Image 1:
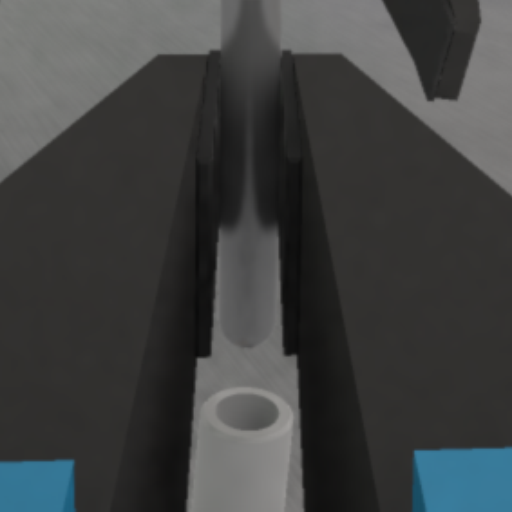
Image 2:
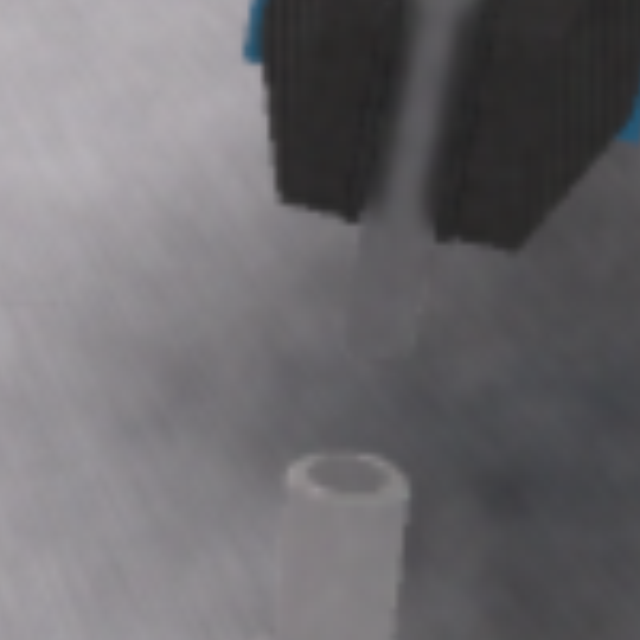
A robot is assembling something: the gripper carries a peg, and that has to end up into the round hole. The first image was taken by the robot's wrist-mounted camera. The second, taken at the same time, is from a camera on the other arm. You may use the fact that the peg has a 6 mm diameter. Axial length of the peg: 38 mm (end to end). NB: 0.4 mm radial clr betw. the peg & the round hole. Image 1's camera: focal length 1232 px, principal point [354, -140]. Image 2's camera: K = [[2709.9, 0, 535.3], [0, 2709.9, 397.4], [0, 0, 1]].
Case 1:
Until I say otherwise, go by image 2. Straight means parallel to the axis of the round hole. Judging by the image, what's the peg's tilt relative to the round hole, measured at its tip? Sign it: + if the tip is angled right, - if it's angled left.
-5°
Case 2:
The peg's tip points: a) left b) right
a
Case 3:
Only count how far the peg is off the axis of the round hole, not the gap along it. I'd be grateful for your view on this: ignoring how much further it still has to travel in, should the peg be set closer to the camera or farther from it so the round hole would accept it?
closer
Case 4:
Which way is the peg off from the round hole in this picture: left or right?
right
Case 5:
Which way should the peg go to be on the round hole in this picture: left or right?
left
